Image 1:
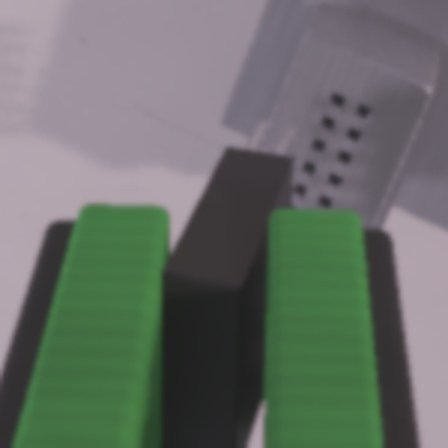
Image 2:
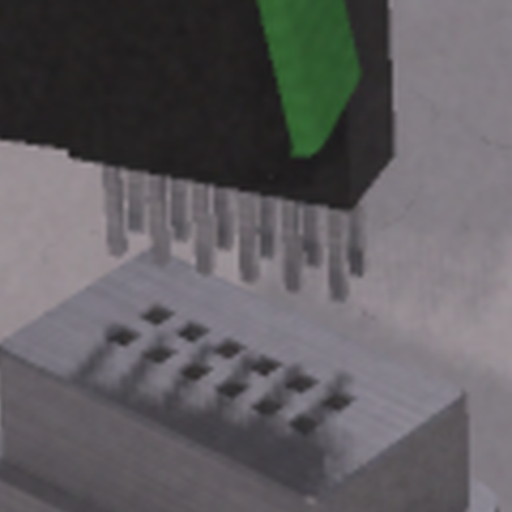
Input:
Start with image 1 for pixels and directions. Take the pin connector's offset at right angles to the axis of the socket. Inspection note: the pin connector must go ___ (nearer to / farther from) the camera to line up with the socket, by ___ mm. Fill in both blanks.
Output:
Nearer to, 2.9 mm

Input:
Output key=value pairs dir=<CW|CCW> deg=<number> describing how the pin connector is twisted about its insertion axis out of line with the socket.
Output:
dir=CCW deg=18

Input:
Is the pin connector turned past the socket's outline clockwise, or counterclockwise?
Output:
counterclockwise

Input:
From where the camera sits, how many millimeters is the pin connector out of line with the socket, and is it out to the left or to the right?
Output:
4.6 mm, to the left

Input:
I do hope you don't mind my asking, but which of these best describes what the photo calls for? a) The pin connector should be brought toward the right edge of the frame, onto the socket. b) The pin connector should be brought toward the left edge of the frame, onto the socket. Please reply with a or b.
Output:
a

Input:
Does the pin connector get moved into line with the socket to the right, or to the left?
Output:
right
